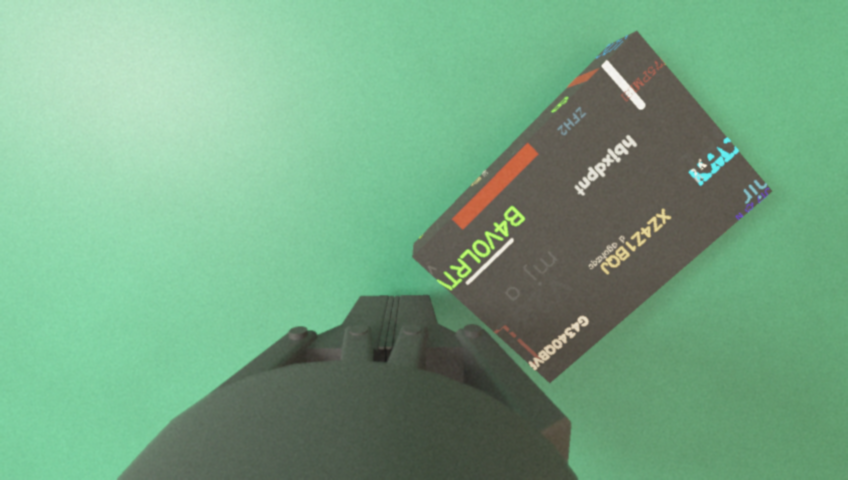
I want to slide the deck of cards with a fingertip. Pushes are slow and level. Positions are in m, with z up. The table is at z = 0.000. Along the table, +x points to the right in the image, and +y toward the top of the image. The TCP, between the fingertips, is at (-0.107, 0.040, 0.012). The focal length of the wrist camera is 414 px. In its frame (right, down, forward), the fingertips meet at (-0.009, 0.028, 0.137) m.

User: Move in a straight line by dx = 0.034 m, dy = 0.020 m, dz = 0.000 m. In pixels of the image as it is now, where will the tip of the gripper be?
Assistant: (499, 266)

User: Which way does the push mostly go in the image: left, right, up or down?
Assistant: right

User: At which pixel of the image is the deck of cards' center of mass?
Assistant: (578, 219)

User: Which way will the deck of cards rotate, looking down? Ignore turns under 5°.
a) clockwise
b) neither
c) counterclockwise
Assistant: b

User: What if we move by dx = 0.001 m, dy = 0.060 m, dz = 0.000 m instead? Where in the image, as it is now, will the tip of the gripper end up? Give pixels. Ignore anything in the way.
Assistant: (394, 136)

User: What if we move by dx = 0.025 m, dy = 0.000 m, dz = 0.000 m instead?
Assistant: (470, 324)
